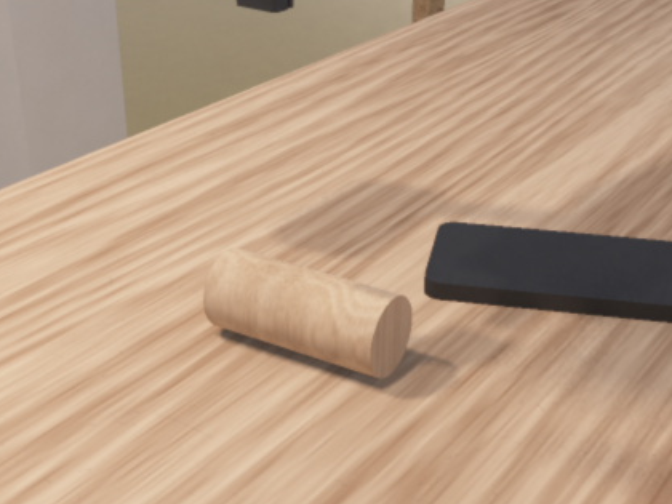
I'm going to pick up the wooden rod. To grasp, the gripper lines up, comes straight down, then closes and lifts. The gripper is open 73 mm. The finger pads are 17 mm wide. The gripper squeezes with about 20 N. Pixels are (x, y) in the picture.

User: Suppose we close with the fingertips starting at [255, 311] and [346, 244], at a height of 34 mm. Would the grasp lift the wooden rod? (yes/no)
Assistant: no
